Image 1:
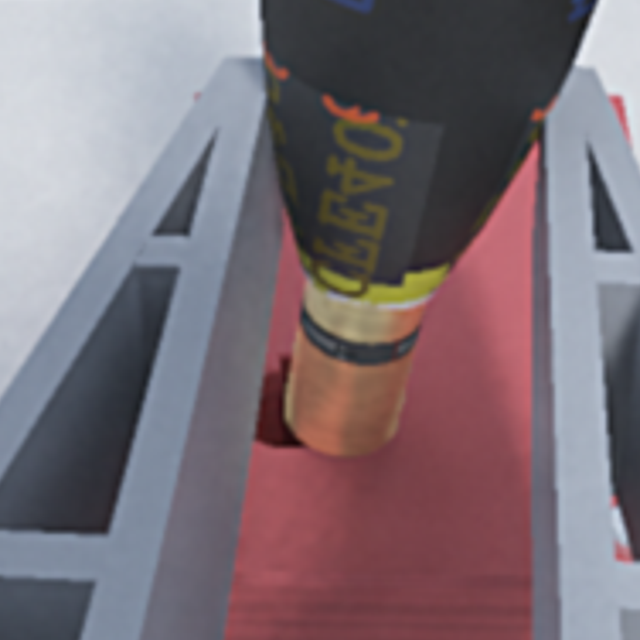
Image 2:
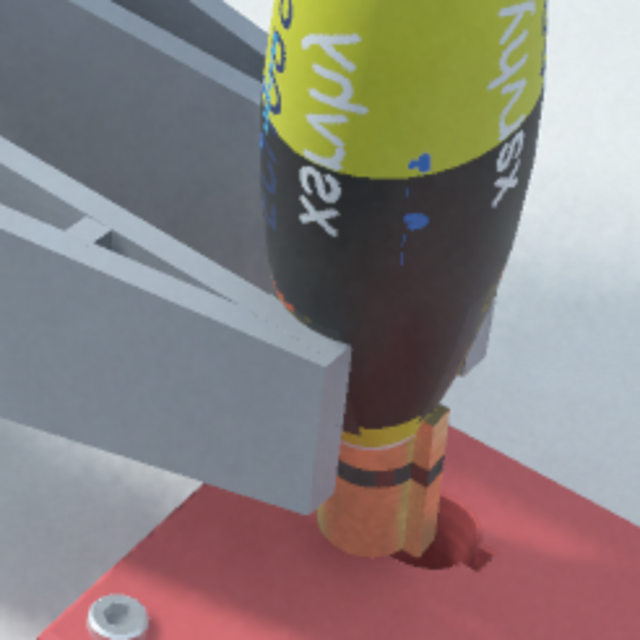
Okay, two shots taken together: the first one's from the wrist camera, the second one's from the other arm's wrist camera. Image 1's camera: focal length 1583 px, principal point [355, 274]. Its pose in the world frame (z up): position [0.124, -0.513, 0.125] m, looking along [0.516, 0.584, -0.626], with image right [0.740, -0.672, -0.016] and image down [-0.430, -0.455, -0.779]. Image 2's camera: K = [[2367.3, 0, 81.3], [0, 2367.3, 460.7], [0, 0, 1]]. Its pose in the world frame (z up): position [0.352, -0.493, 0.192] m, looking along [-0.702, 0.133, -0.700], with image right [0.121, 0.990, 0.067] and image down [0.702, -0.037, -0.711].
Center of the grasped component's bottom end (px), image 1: [340, 416]
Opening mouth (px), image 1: [290, 404]
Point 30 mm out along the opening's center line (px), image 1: [275, 140]
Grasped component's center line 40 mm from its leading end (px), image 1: [414, 45]
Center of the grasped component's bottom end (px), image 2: [368, 517]
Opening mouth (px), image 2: [425, 527]
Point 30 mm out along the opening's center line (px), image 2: [480, 303]
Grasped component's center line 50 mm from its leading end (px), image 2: [397, 155]
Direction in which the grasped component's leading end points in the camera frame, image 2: [0.05, 0.62, 0.78]
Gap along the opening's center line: 2.5 mm
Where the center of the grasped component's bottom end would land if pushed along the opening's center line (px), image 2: [364, 534]
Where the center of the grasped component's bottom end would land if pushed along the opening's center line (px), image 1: [341, 436]

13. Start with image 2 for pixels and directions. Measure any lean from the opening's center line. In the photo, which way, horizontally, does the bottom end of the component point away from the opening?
Right

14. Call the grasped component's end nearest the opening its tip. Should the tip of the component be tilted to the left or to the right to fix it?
The tip should be tilted to the left.

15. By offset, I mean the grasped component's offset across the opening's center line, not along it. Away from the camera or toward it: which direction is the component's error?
Toward the camera.

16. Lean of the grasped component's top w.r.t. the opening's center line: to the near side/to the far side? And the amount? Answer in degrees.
Near side, 8°

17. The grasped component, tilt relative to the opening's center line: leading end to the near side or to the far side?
Far side

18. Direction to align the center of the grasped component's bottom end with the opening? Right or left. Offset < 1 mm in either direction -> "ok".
Right

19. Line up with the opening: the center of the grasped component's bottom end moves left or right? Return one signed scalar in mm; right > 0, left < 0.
5.8
